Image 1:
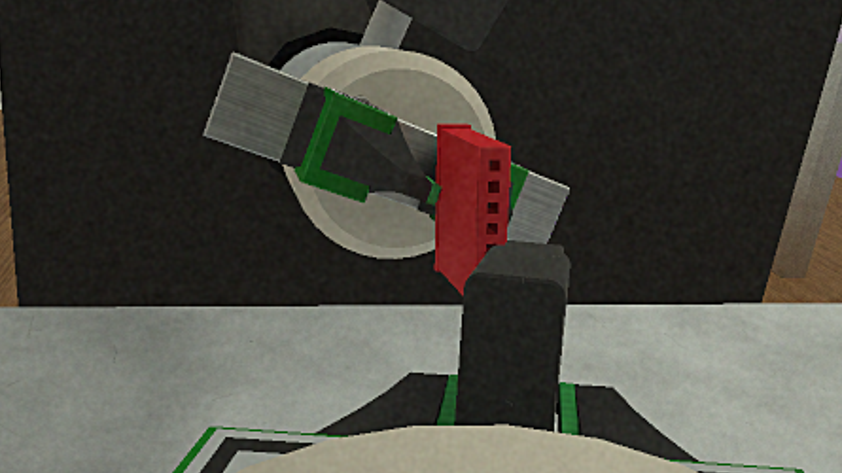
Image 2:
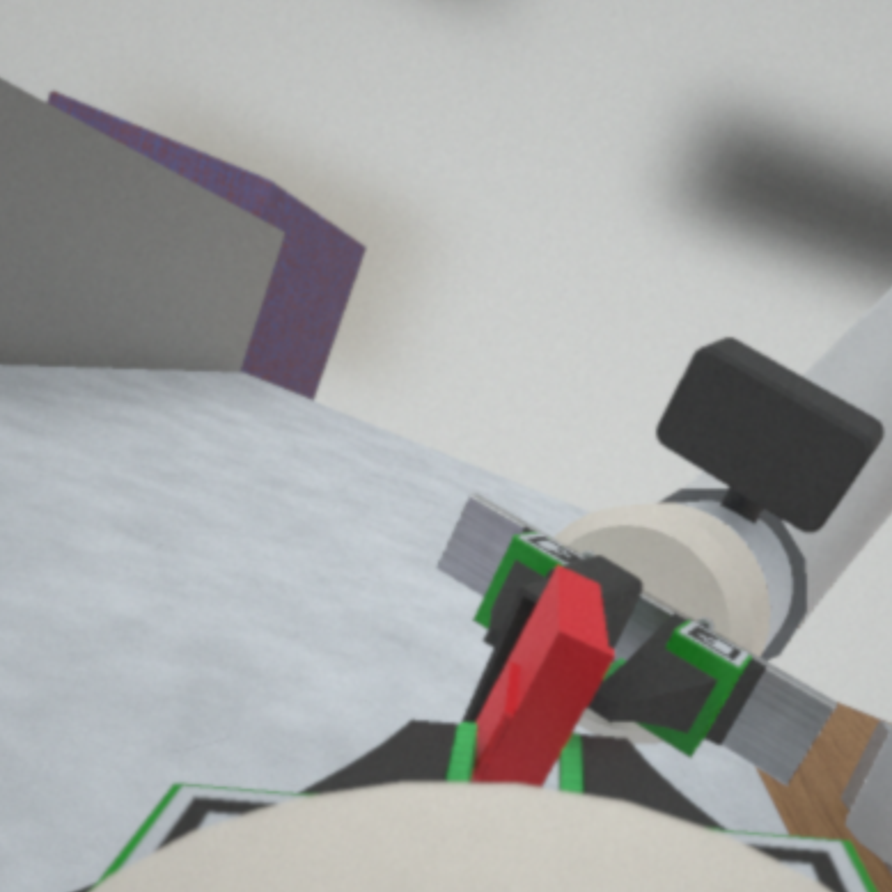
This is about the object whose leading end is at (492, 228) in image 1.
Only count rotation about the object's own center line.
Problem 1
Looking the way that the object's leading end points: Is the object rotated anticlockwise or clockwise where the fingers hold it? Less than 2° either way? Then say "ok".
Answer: Clockwise
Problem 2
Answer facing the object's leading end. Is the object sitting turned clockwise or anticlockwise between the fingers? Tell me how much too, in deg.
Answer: Anticlockwise, 21°
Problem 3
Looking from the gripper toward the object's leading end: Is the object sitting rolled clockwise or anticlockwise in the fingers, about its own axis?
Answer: Clockwise
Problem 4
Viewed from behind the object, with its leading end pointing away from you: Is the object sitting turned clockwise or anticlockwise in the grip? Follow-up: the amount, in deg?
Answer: Clockwise, 21°
